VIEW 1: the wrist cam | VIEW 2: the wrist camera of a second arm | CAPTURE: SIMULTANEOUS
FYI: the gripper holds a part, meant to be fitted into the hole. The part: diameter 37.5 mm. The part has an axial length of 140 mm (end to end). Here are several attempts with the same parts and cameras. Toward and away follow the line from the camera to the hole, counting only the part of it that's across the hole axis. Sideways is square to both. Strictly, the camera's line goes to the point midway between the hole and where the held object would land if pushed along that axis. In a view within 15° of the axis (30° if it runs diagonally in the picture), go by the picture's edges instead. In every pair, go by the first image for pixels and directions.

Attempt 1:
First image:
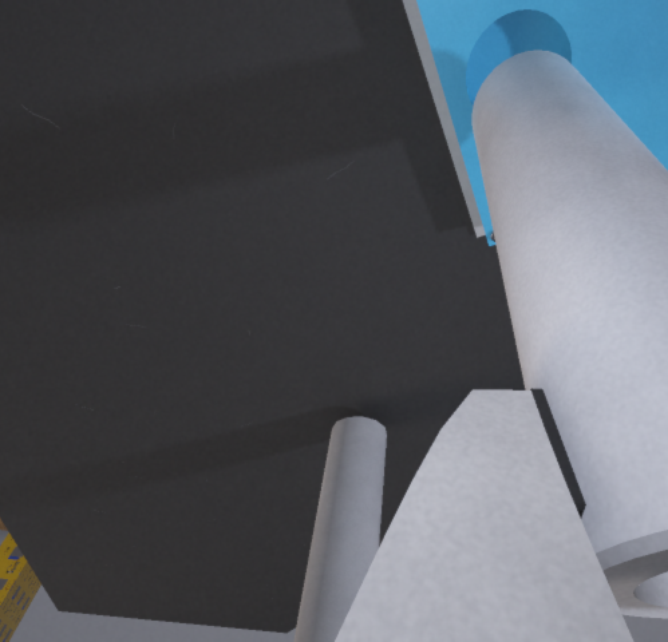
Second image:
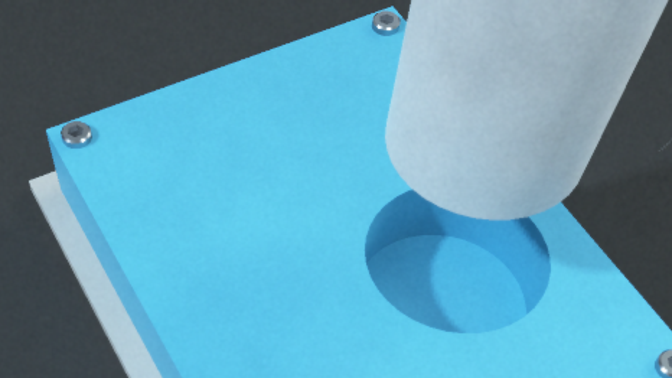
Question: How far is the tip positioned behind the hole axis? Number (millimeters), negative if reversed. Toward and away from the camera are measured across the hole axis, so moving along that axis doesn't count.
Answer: +4.1
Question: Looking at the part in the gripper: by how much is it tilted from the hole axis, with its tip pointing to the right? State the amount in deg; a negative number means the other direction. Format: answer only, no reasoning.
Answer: +0.2
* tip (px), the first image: [527, 114]
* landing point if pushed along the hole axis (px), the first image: [514, 89]

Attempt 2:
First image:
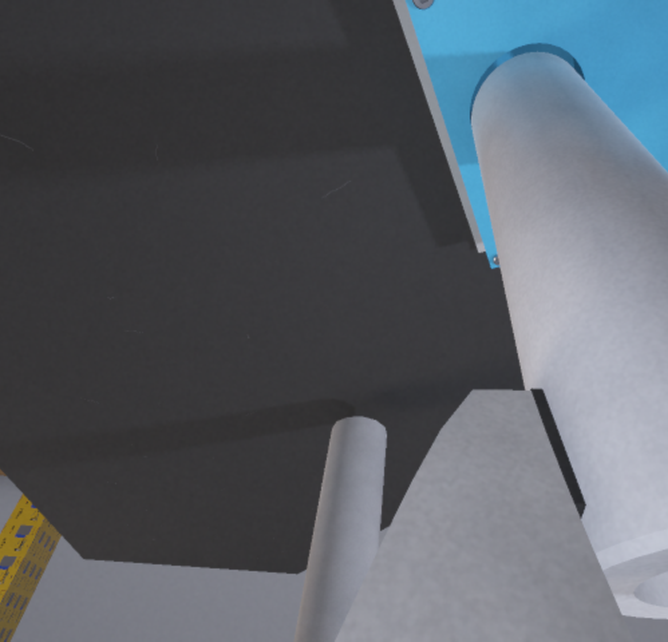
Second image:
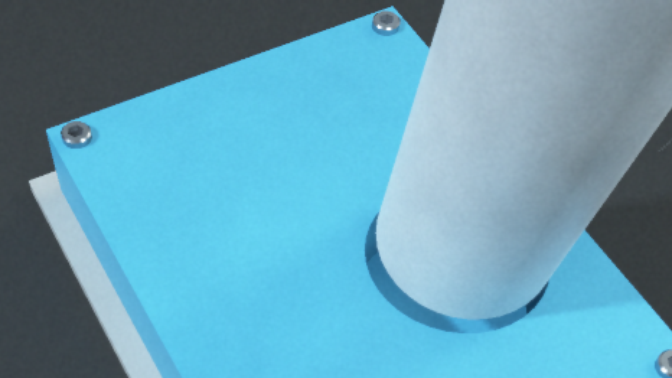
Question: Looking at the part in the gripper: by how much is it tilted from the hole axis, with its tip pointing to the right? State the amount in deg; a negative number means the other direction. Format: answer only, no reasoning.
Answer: -2.9
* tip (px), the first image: [526, 115]
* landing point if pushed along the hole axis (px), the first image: [524, 108]

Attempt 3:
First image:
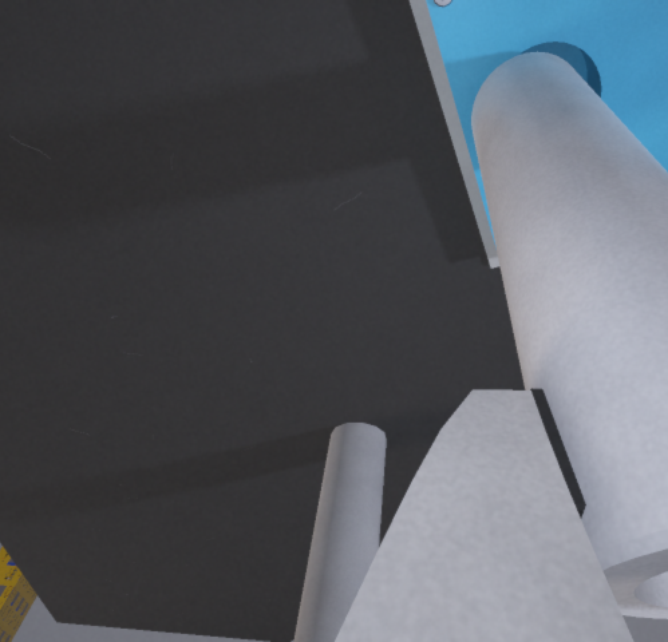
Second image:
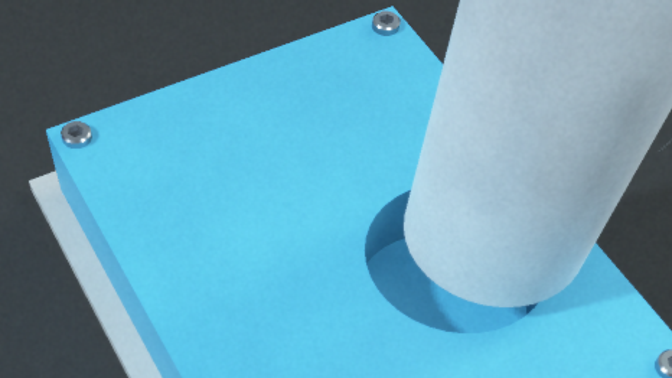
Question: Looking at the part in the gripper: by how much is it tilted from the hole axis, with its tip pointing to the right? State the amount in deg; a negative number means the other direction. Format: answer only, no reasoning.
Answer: 0.0
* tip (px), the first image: [526, 115]
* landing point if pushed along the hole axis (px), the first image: [523, 109]
